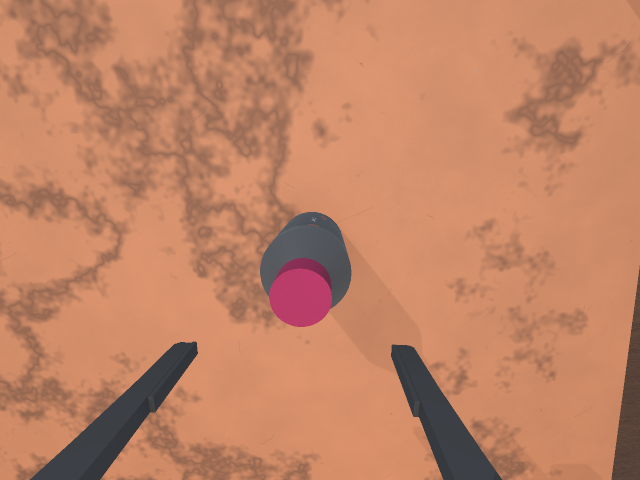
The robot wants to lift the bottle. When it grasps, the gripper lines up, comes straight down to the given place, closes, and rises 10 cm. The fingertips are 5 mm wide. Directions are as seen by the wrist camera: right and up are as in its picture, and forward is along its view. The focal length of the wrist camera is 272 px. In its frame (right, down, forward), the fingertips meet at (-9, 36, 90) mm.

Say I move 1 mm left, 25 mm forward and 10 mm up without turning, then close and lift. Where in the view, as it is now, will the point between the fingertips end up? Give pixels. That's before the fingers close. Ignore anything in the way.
(298, 301)

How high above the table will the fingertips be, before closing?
114 mm

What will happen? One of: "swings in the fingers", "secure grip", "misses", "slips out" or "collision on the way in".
misses

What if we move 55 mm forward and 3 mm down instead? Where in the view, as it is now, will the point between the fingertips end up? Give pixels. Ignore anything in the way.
(303, 314)

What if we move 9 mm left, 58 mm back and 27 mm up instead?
(172, 311)

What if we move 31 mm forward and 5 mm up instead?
(299, 309)

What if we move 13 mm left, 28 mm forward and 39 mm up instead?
(270, 232)
